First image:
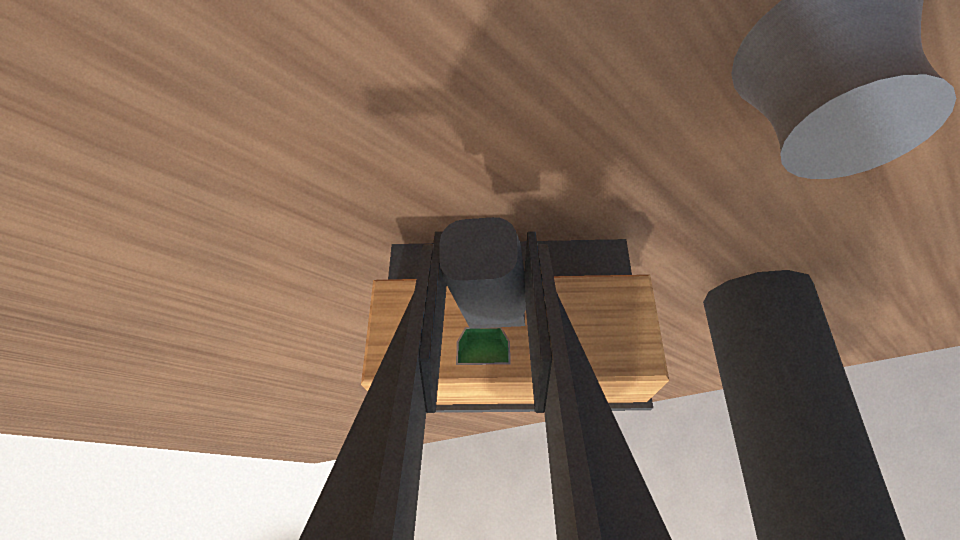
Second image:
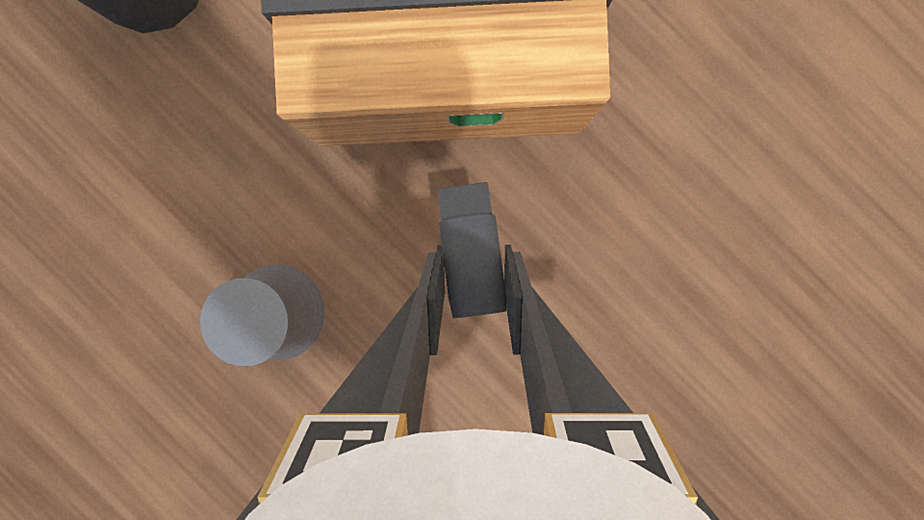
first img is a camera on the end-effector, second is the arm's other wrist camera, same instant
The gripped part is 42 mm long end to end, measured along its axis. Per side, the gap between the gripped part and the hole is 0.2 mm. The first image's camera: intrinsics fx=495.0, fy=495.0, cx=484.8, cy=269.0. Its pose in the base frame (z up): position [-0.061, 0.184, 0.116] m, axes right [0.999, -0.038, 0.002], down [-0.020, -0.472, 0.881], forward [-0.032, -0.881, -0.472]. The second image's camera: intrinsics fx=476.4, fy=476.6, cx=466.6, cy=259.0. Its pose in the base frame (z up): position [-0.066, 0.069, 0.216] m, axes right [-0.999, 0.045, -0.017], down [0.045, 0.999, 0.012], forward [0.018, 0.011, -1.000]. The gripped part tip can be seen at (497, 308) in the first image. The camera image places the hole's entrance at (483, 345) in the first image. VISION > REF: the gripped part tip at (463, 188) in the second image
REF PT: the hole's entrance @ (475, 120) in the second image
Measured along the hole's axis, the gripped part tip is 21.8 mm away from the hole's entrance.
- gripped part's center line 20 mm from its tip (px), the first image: (489, 284)
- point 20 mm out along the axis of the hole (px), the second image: (478, 181)
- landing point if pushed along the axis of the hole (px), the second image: (460, 124)
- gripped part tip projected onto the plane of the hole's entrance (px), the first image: (498, 334)
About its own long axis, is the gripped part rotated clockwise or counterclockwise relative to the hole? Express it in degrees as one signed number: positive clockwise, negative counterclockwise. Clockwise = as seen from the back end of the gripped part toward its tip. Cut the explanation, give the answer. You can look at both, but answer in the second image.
0
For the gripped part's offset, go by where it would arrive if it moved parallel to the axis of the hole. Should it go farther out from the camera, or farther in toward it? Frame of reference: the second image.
Farther in toward the camera, 3.9 mm.
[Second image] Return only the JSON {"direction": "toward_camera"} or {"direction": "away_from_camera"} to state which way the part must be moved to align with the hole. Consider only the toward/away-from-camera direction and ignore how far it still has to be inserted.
{"direction": "toward_camera"}
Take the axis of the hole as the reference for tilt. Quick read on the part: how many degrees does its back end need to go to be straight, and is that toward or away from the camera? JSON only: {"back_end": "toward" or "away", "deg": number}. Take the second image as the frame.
{"back_end": "away", "deg": 5}
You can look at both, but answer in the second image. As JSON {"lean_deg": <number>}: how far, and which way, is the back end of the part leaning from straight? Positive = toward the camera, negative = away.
{"lean_deg": 5}
